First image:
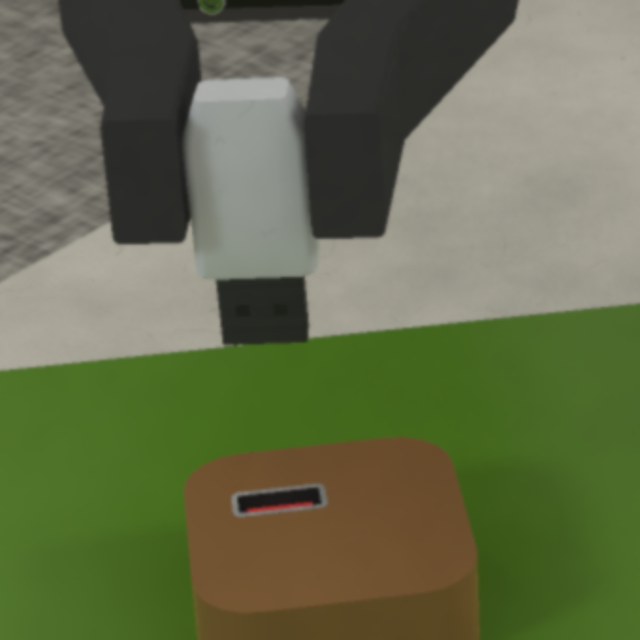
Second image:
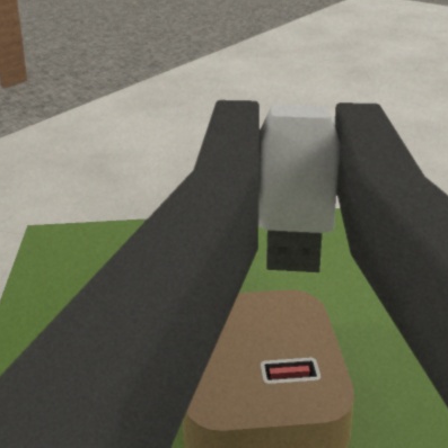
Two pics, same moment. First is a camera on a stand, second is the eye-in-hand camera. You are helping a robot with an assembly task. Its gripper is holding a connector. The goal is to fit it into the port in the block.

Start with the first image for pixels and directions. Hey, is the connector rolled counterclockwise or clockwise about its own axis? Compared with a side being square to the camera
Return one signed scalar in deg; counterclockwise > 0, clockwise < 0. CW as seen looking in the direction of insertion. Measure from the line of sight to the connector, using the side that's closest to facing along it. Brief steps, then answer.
Across its lower end, its midline runs from (223, 337) to (308, 334)
Square to the camera, that would run from (223, 340) to (308, 331)
So it's rolled about 7° clockwise
Final answer: -7
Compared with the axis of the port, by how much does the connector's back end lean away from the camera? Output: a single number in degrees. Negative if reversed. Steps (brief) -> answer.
If it were straight, the connector would be seen about 60° from end-on
It's seen about 58° from end-on
Its back end leans 60 - 58 = 2° toward the camera, so its lower end points away from the camera
Final answer: -2
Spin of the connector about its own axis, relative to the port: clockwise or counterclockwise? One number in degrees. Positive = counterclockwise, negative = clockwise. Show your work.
Across its lower end, its midline runs from (223, 337) to (308, 334)
Matched to the port, that would run from (223, 341) to (308, 331)
So it's rolled about 9° clockwise
Final answer: -9
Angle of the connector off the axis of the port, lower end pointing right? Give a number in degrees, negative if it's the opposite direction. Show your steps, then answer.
Lower end at (266, 336)
30 mm back along its center line: (247, 147)
If it were straight, that would be at (250, 143)
The difference has a component of 3.4 px left
At about 7.43 px/mm, that's 3.4 / 7.43 = 0.5 mm
Its back end leans asin(0.5 / 30) = 1° that way, so its lower end points right
Final answer: 1
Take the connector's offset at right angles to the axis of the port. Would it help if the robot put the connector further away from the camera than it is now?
Yes
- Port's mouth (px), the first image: (279, 500)
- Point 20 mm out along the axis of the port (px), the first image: (269, 383)
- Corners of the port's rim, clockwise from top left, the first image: (236, 496), (318, 486), (322, 504), (238, 513)
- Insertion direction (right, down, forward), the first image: [0.04, 0.89, 0.45]
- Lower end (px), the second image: (292, 265)
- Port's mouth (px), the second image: (290, 370)
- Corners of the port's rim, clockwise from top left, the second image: (263, 363), (312, 360), (317, 376), (267, 380)
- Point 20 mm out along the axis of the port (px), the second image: (293, 304)
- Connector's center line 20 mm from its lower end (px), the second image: (296, 189)
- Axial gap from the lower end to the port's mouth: 29.1 mm
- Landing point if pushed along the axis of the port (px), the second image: (288, 362)
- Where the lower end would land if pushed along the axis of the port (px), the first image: (280, 509)
